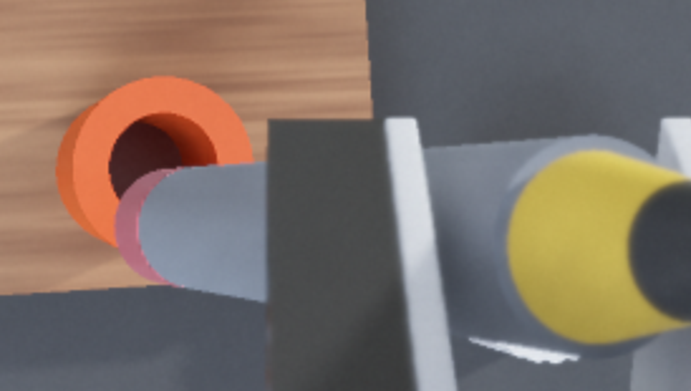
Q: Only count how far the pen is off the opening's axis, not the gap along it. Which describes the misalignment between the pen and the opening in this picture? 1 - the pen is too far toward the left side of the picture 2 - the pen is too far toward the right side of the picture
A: 1

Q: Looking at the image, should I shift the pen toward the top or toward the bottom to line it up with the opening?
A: Shift it toward the top of the image.

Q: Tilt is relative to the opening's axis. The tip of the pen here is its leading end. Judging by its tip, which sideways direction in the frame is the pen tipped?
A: Left

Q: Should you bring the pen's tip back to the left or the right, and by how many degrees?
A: The right, 7.4°
